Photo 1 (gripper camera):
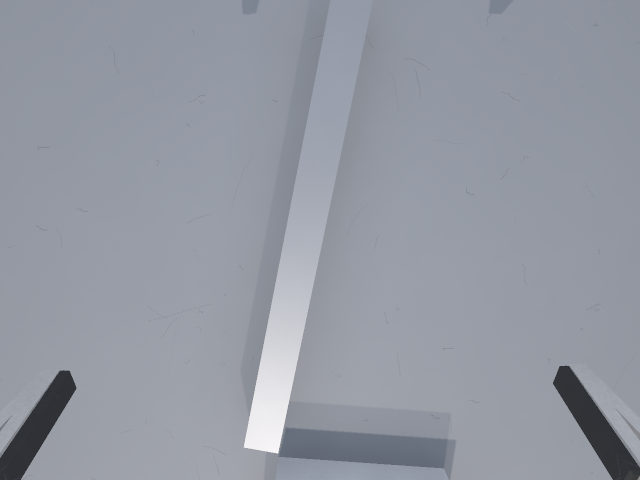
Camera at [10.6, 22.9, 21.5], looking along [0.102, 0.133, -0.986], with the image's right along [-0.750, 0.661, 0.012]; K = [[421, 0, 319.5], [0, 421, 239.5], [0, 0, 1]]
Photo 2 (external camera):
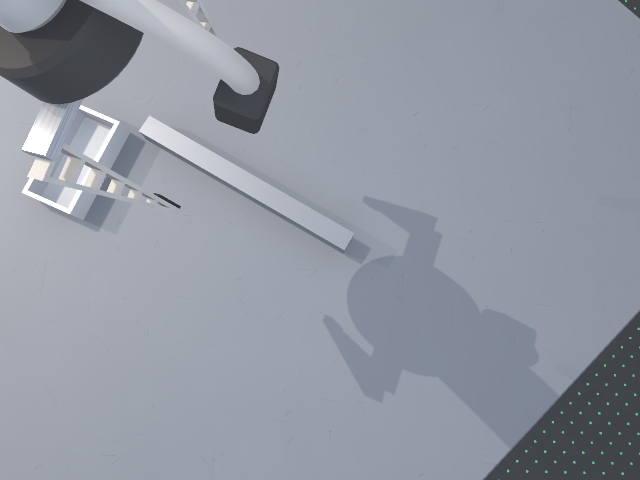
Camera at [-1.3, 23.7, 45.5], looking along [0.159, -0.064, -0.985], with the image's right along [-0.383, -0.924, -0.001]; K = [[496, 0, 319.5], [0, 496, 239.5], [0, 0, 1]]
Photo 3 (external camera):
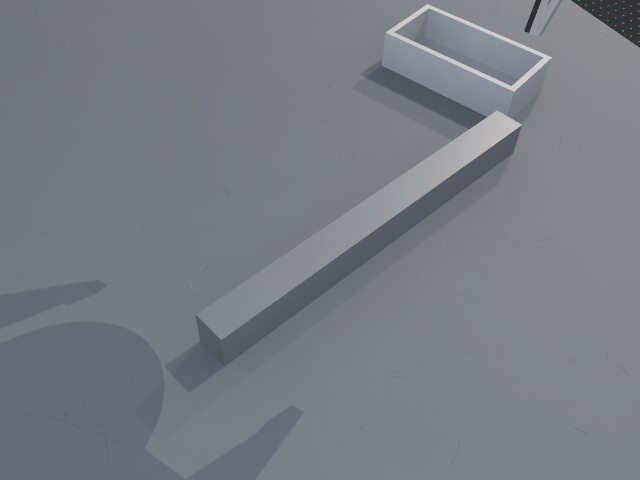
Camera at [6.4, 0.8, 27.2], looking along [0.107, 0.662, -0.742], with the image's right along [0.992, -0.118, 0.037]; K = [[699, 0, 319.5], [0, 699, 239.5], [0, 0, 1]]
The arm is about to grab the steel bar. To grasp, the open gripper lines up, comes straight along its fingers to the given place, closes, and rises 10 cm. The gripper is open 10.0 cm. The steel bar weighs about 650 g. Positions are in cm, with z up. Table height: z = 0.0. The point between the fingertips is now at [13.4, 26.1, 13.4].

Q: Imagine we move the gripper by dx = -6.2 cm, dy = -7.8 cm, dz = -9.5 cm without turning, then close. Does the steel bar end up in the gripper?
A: No.

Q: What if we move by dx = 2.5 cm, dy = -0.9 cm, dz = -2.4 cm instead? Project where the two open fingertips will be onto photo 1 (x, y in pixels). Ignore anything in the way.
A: [35, 370] and [409, 366]

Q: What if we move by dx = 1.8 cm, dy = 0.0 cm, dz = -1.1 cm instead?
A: [46, 403] and [467, 399]

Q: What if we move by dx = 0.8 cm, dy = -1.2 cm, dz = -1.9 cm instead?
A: [60, 325] and [459, 322]
